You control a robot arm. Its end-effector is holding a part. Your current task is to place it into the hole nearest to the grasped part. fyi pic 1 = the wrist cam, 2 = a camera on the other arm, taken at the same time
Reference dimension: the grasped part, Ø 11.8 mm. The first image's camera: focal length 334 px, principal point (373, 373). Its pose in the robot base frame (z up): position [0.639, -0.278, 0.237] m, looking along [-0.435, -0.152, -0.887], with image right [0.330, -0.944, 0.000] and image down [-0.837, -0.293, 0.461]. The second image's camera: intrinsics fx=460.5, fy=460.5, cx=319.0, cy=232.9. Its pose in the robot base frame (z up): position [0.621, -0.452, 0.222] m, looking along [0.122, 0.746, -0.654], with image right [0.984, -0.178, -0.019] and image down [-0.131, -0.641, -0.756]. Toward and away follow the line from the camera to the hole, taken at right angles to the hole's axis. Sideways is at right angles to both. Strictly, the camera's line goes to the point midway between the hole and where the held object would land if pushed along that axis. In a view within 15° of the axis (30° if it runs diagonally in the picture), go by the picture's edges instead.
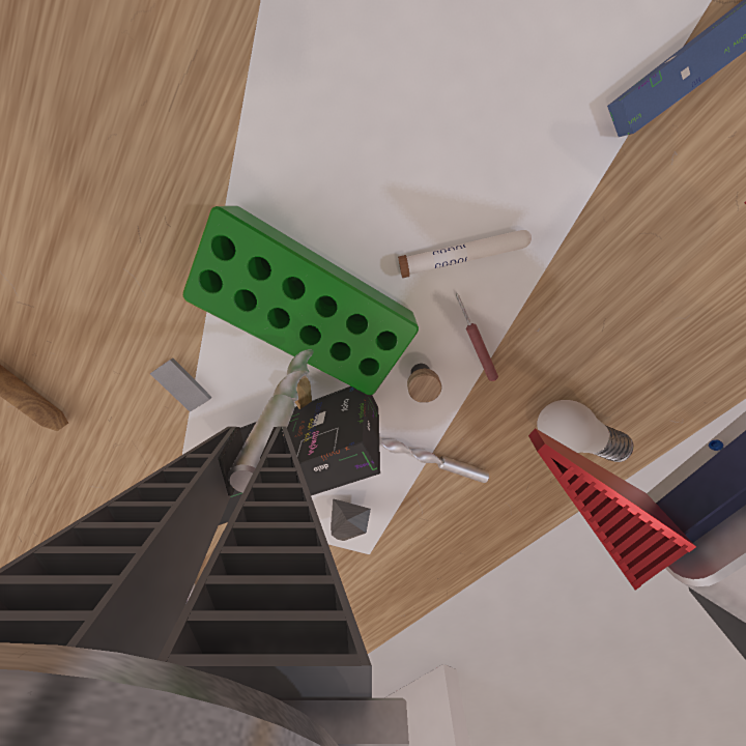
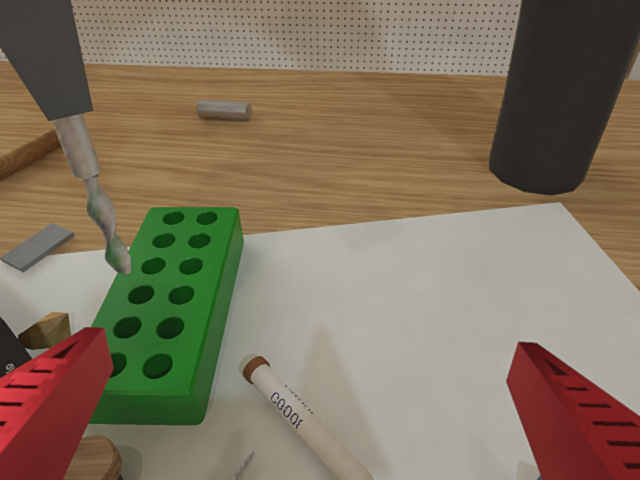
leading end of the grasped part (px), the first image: (305, 355)
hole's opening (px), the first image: (310, 335)
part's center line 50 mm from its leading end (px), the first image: (286, 395)
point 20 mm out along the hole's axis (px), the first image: (305, 347)
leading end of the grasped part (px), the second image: (121, 269)
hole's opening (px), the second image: (141, 294)
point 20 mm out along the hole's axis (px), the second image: (130, 268)
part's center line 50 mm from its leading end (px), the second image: (93, 189)
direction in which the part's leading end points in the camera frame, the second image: [-0.02, 0.77, 0.64]
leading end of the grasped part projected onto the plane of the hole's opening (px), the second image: (133, 297)
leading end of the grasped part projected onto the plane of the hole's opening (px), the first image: (311, 341)
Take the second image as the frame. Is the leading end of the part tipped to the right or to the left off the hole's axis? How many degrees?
left, 2 degrees
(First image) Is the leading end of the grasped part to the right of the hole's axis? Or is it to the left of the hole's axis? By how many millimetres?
right, 2.1 mm
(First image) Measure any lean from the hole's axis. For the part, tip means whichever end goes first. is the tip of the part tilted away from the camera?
yes
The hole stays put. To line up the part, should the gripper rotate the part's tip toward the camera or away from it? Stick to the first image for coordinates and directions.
Rotate the tip 2° toward the camera.
